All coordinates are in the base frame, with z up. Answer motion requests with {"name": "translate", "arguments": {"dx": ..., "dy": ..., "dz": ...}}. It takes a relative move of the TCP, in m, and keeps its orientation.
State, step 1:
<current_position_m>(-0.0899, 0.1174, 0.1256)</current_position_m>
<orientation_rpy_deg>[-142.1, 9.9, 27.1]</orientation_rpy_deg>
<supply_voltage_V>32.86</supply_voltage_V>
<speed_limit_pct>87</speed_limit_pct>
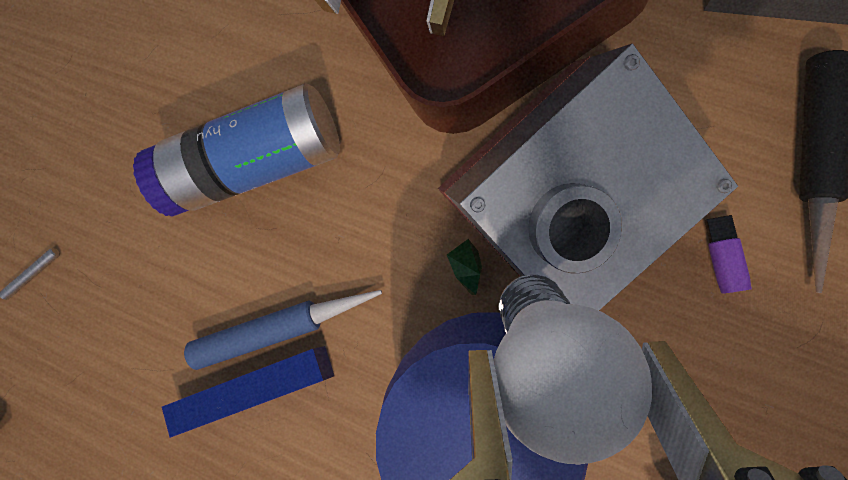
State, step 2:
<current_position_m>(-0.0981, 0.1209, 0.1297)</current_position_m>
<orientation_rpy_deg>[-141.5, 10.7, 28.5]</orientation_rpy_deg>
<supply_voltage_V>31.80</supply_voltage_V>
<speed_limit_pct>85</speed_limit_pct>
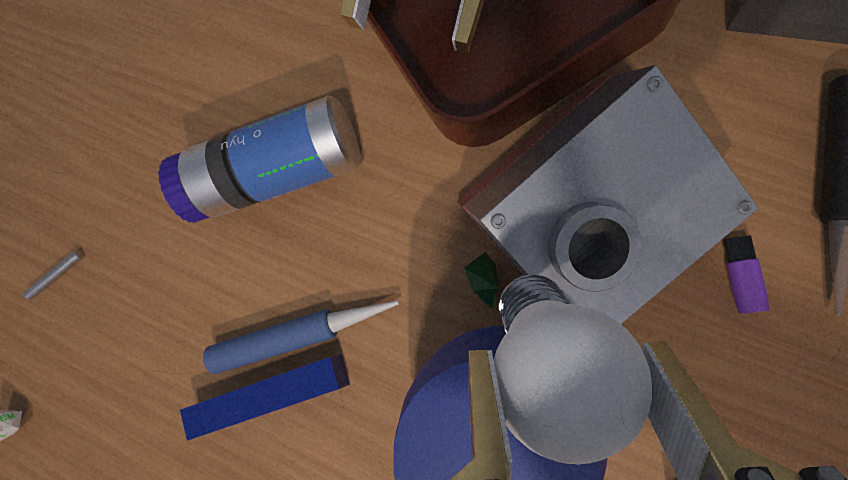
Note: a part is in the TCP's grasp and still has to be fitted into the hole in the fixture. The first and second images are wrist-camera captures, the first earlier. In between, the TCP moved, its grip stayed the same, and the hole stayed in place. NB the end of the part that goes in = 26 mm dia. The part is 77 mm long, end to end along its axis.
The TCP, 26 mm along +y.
{"name": "translate", "arguments": {"dx": 0.0000, "dy": 0.0260, "dz": 0.0000}}
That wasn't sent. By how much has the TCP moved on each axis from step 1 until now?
(-0.0082, 0.0035, 0.0041)
